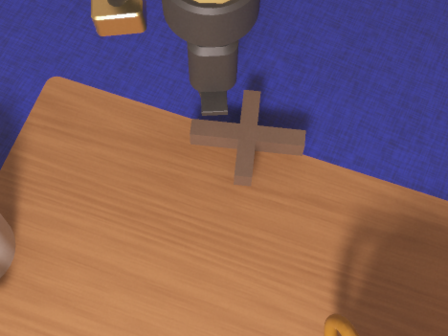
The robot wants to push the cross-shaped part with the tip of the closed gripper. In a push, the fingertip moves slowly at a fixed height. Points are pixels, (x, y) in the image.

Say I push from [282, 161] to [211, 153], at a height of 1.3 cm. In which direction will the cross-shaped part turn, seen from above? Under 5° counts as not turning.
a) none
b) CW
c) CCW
b
